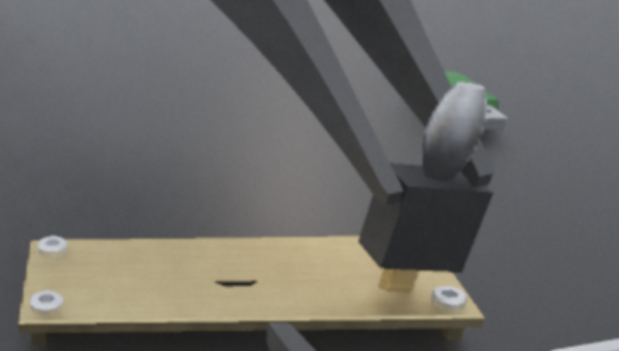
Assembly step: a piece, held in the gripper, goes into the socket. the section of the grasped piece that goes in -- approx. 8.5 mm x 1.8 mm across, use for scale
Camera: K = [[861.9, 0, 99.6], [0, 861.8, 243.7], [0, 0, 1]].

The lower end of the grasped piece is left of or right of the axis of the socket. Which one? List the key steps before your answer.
Leading end at [396, 290], socket at [236, 283]
Gap along the axis ≈ 0.8 mm
Pushed straight in, it lands at [396, 293]
Its miss has a component of 160.0 px right
Scale that way ≈ 4.79 px/mm
Offset = 160.0 / 4.79 = 33.4 mm
Answer: right
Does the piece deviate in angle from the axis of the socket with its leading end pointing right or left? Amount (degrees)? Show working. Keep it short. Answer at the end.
Leading end at [396, 290]
30 mm back along its center line: [443, 160]
If it were straight, that would be at [419, 159]
The difference has a component of 24.8 px right
At about 5.42 px/mm, that's 24.8 / 5.42 = 4.6 mm
Its top leans asin(4.6 / 30) = 9° that way, so its leading end points left
Answer: left, 9°
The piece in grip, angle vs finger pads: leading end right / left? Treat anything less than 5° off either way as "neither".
left
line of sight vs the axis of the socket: 60°
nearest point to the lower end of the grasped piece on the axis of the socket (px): [236, 280]
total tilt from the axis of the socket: 9°
